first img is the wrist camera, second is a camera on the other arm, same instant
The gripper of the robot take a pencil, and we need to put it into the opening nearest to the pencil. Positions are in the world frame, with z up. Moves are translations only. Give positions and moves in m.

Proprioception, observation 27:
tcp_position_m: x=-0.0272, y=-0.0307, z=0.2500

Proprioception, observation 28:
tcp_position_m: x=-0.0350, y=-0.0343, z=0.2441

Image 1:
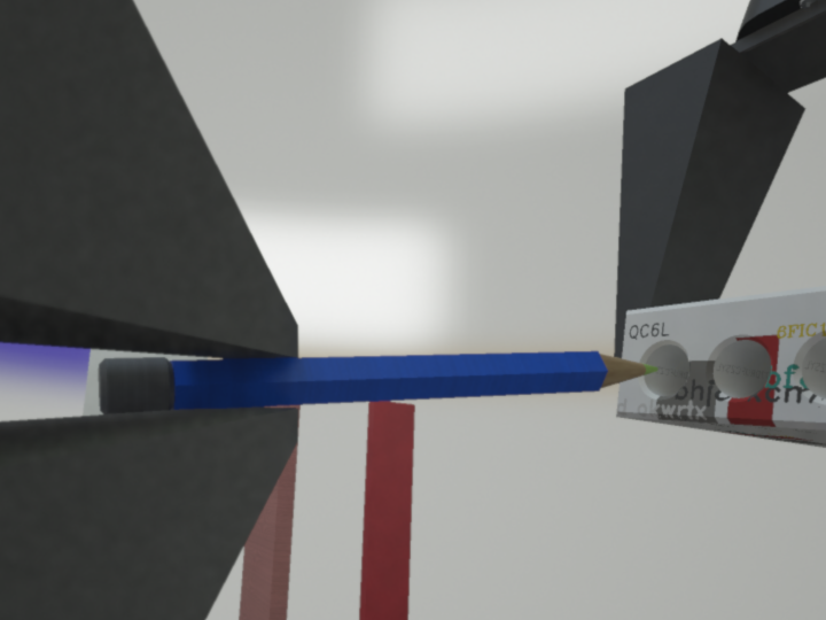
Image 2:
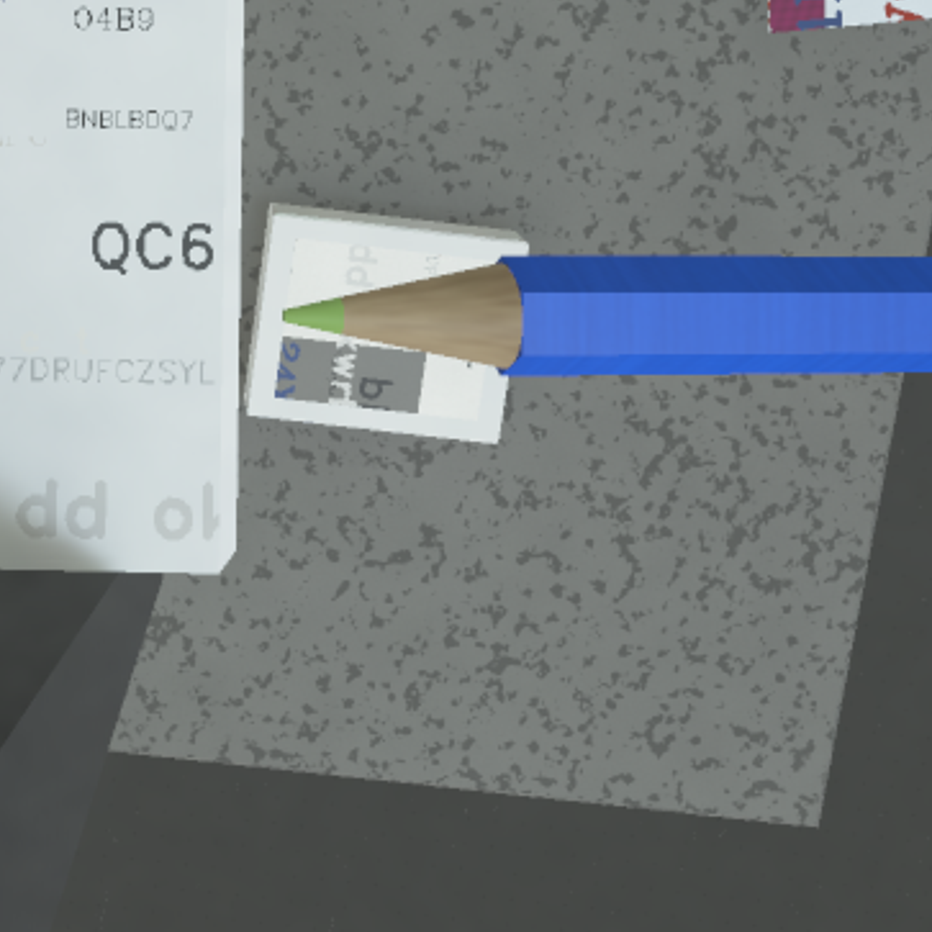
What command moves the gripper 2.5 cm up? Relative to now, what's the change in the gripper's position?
x=0.0000, y=0.0000, z=0.0250
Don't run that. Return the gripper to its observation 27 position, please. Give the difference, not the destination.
x=0.0078, y=0.0036, z=0.0059
